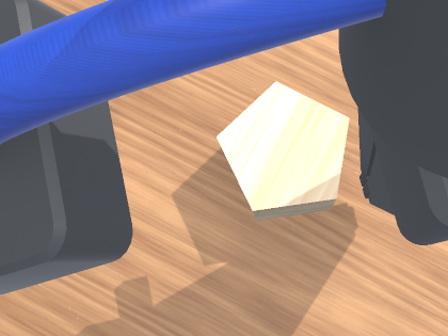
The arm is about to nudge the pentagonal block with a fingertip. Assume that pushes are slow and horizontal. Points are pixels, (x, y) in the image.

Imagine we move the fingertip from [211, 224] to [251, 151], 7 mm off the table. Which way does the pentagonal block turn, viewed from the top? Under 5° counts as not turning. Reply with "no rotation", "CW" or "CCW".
CW
